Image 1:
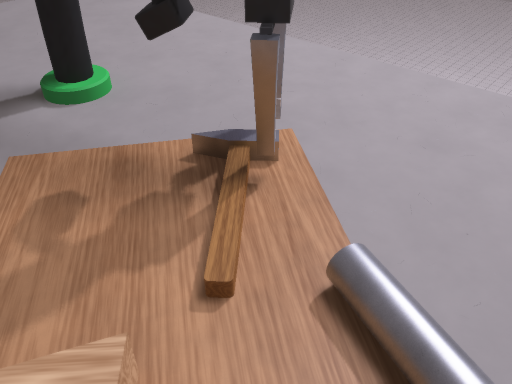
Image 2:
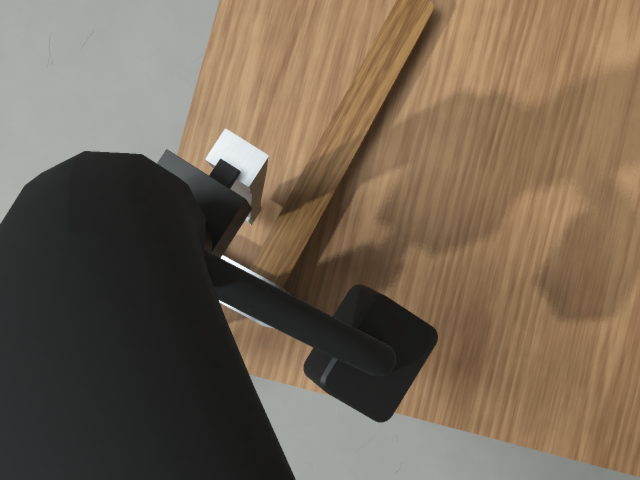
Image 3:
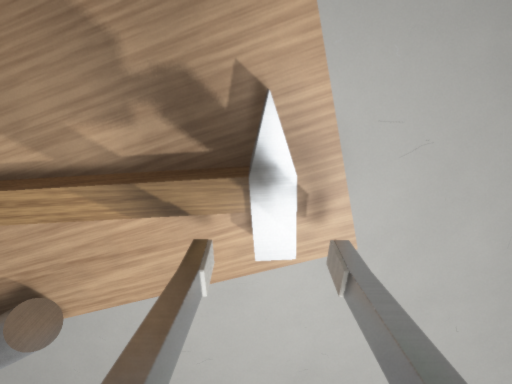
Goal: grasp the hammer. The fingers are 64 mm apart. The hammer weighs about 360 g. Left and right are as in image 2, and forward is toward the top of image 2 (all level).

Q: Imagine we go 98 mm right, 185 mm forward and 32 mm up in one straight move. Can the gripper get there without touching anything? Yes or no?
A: Yes
